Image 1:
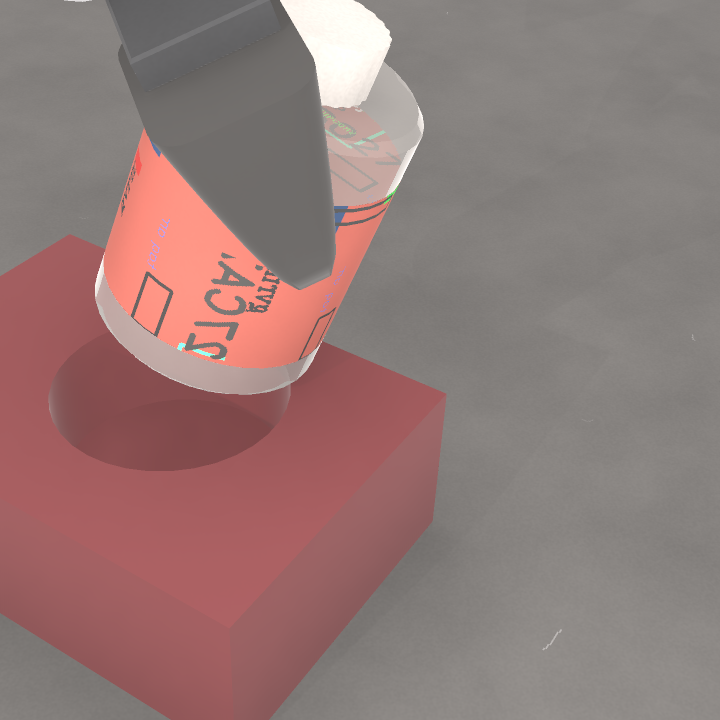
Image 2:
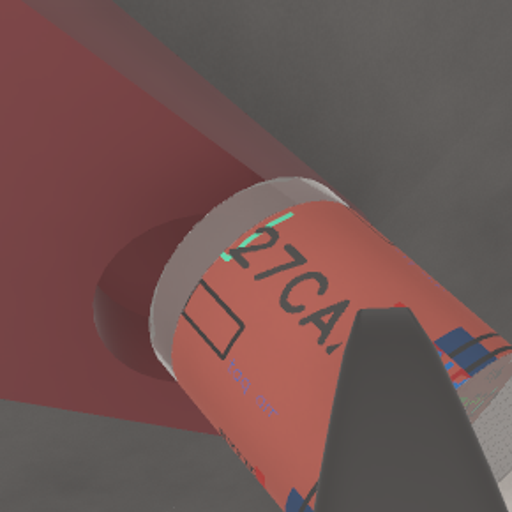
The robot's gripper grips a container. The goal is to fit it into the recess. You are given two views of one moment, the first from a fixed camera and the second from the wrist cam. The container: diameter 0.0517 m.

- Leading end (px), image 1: (206, 319)
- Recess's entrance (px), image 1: (171, 388)
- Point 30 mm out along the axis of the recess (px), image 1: (162, 276)
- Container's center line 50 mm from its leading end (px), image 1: (279, 136)
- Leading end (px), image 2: (252, 287)
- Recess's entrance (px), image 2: (211, 312)
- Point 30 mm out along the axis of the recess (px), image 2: (246, 405)
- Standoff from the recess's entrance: 8.8 mm
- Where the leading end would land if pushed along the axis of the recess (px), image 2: (241, 262)
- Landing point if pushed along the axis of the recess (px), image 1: (207, 349)
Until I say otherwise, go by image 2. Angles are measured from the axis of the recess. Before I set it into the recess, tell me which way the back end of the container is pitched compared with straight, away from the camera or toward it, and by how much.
Away from the camera by 8°
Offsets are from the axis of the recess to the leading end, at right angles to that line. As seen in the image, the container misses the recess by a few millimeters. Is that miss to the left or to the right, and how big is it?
To the right, 11.1 mm
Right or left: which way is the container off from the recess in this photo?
It's off to the right.
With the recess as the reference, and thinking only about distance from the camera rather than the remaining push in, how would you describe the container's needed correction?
Further from the camera
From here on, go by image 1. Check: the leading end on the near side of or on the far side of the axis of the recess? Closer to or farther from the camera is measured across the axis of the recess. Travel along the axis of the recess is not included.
Far side
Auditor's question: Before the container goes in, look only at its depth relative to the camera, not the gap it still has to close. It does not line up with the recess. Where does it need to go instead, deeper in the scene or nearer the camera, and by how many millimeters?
Nearer the camera, 13.1 mm
